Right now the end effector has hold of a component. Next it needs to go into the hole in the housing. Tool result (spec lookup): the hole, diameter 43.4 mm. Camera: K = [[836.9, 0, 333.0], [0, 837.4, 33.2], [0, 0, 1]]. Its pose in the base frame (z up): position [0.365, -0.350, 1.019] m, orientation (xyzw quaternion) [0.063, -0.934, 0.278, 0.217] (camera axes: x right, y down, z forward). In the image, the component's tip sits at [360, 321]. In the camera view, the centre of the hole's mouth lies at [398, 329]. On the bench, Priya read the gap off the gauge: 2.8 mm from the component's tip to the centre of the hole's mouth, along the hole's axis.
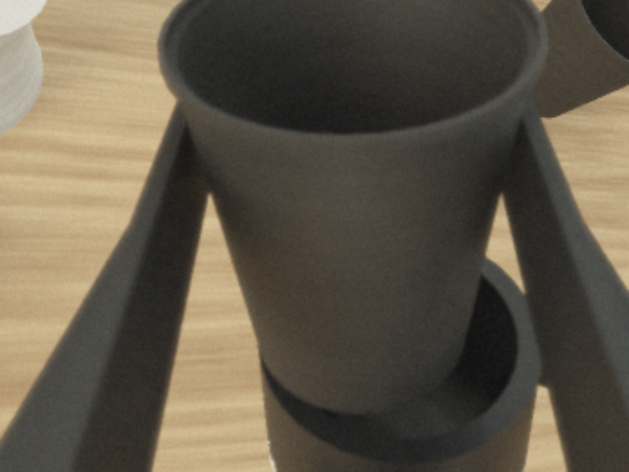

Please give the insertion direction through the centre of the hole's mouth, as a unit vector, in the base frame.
[-0.42, 0.44, -0.80]

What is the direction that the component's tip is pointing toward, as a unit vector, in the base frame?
[-0.43, 0.45, -0.78]

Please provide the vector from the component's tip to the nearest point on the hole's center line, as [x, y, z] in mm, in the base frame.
[-6.3, -0.4, 3.0]

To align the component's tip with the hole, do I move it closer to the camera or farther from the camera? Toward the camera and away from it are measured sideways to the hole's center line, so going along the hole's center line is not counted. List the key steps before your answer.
Tip at [360, 321], hole at [398, 329]
Gap along the axis ≈ 2.8 mm
Pushed straight in, it lands at [360, 331]
Its miss has a component of 3.6 px closer to the camera
Scale that way ≈ 4.45 px/mm
Offset = 3.6 / 4.45 = 0.8 mm
Final answer: farther
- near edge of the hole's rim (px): [400, 438]
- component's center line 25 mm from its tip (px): [357, 217]
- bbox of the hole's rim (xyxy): [281, 243, 517, 438]
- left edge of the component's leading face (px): [258, 319]
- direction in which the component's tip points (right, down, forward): [0.04, 0.87, 0.50]
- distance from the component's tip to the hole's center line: 7.0 mm
